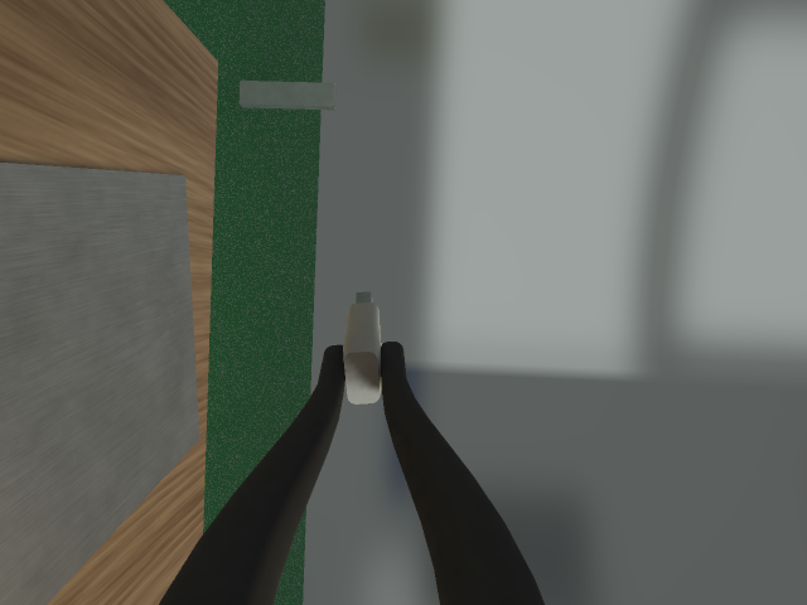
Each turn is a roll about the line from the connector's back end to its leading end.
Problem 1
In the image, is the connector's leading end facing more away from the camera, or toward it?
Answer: away
